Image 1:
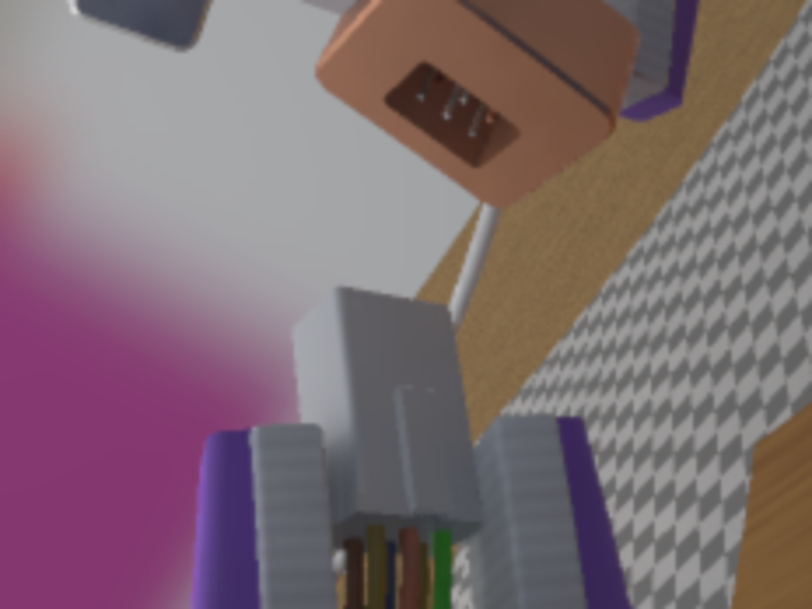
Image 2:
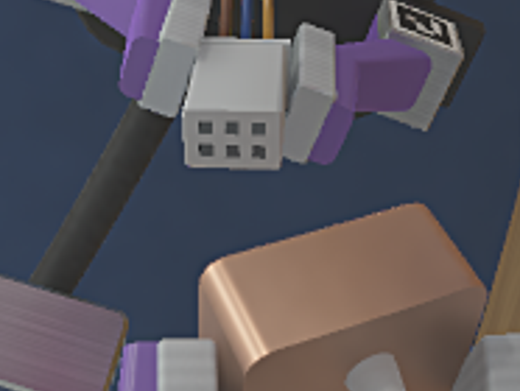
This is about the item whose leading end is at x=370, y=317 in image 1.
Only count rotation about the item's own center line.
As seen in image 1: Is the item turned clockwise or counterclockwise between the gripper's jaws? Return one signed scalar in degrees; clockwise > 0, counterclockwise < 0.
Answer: +20
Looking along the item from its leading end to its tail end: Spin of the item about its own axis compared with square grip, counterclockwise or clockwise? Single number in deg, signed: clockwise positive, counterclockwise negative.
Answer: -20
